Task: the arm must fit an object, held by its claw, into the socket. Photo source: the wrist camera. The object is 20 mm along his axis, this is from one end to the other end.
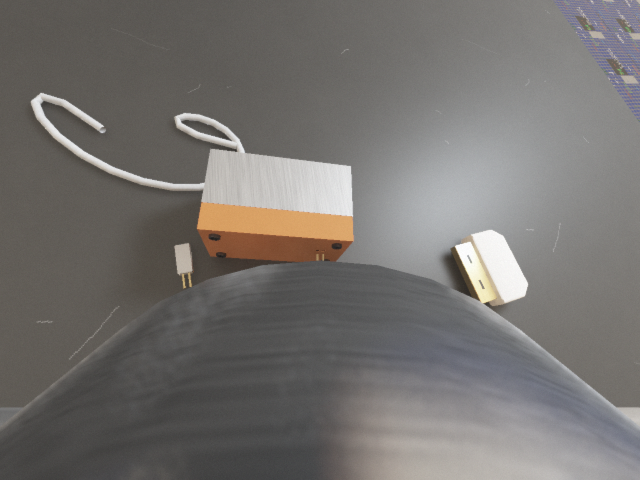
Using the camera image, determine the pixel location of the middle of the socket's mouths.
(320, 250)

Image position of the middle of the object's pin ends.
(320, 254)

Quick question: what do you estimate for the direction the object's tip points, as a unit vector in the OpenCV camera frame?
[0.01, -0.95, 0.33]

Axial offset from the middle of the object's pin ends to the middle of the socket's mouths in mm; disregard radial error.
1.5 mm

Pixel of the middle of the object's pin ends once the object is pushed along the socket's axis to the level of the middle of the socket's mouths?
(320, 250)

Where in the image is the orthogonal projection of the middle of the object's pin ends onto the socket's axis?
(320, 254)
